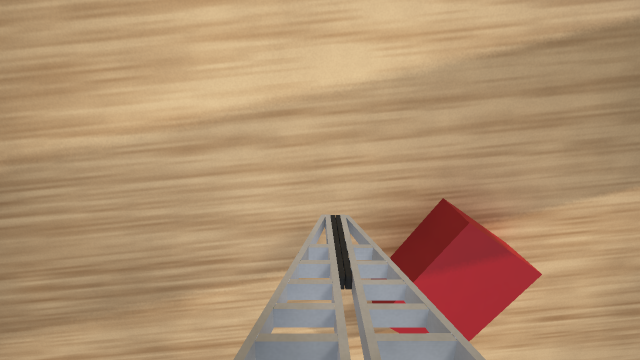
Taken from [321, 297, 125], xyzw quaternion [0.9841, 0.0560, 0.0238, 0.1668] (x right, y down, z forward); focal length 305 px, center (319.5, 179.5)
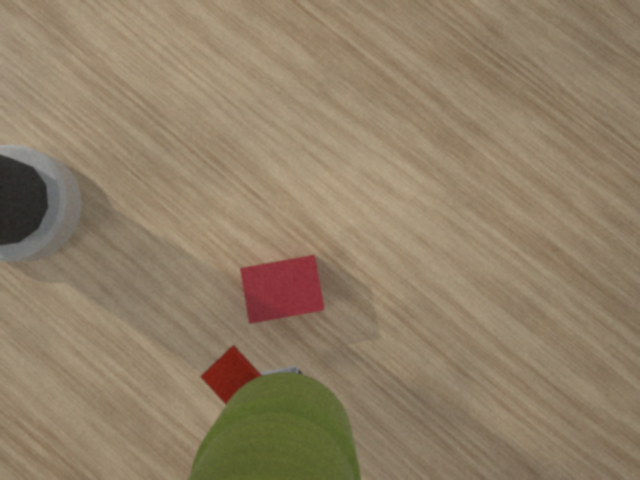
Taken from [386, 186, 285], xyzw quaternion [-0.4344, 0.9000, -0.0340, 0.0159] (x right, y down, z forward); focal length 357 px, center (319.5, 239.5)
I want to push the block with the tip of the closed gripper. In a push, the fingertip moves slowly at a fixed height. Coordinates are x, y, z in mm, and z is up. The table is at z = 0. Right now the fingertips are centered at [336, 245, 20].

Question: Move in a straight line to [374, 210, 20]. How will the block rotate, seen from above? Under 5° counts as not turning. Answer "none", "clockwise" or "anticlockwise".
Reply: anticlockwise

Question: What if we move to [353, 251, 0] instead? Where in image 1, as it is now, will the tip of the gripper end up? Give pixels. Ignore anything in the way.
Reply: [369, 190]
